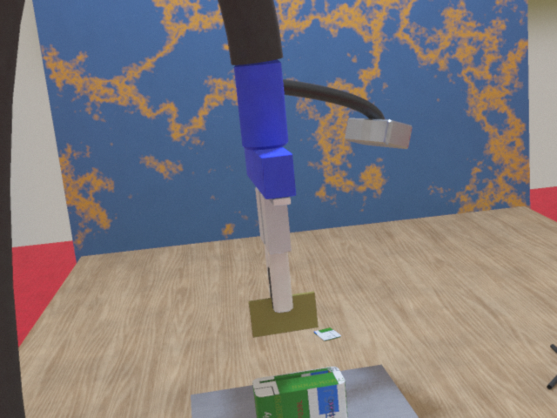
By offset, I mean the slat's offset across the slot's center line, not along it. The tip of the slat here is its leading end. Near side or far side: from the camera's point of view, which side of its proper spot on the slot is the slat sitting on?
Far side

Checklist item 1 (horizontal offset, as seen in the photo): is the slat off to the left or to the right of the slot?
Left

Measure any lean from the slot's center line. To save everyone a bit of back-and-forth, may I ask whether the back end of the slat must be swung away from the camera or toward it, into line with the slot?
Toward

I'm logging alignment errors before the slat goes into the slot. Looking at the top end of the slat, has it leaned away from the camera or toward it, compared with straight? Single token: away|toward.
away
